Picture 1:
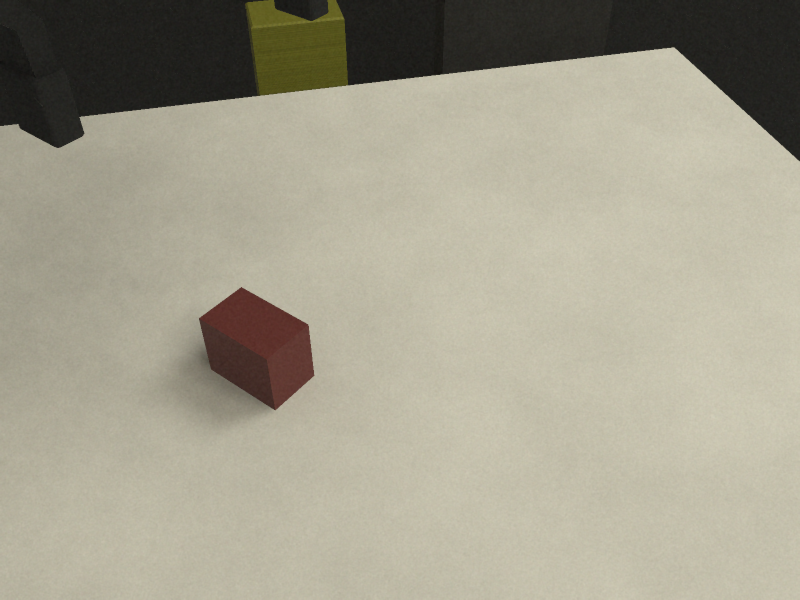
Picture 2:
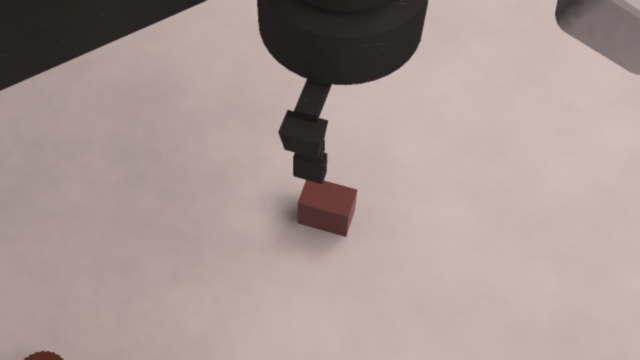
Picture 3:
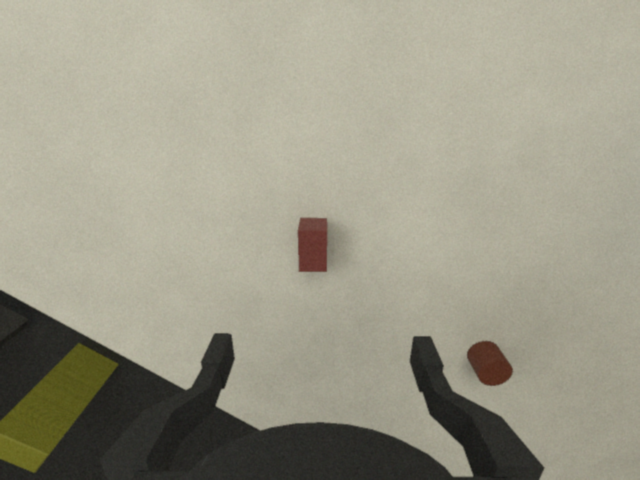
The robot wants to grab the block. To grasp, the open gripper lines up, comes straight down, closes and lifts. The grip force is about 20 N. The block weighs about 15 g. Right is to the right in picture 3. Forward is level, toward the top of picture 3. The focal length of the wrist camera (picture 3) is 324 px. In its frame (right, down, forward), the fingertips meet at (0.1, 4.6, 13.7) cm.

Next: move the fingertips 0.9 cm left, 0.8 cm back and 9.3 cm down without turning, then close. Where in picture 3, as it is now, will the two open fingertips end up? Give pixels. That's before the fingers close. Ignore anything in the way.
(256, 261) and (364, 263)

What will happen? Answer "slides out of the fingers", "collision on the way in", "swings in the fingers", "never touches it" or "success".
never touches it
